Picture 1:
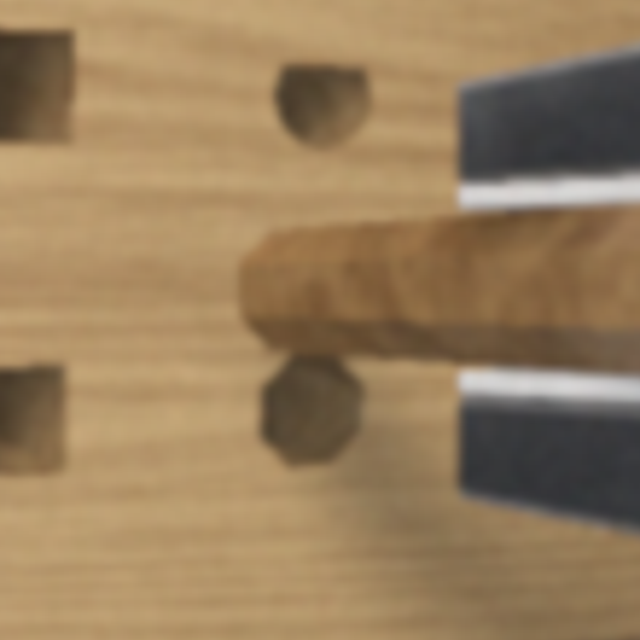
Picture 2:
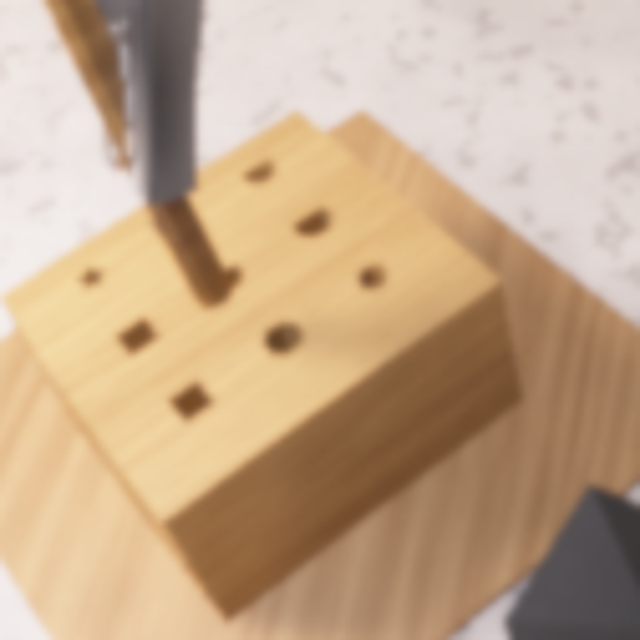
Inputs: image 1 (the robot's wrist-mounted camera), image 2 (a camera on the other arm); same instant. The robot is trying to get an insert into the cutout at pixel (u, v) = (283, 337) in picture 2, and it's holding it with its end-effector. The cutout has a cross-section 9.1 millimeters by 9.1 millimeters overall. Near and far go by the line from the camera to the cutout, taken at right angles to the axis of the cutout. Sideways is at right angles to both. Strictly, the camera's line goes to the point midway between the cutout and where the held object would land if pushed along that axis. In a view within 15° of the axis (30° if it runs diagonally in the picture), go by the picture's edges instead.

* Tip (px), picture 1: [292, 290]
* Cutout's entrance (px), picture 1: [313, 411]
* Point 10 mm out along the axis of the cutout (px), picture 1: [370, 430]
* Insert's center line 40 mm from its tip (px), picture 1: [567, 289]
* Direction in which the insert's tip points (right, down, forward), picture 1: [-0.29, -0.03, 0.96]
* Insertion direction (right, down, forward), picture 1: [-0.35, -0.12, 0.93]
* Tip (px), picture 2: [215, 295]
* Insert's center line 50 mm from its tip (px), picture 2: [127, 123]
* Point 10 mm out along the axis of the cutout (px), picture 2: [272, 308]
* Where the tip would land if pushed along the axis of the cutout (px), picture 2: [229, 330]
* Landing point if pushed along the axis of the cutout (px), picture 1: [226, 276]

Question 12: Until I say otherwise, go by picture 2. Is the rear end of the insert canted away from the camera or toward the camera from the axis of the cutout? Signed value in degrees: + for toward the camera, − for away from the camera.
-4.2

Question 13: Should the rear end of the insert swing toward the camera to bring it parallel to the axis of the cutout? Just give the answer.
Yes

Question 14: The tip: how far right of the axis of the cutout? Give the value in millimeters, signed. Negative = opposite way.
-11

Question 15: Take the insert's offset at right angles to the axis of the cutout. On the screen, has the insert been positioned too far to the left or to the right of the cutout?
It has been positioned too far to the left.

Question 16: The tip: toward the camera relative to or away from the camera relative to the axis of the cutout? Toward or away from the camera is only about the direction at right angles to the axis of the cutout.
Away

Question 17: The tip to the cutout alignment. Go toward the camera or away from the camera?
Toward

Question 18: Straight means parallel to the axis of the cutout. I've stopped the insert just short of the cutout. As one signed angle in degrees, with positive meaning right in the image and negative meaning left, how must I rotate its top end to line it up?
4.9°

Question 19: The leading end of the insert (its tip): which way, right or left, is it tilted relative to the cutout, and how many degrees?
Right, 4.9°

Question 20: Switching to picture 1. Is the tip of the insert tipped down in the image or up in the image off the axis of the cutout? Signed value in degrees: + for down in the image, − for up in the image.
4.3

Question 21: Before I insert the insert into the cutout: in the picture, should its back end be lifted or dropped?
Dropped
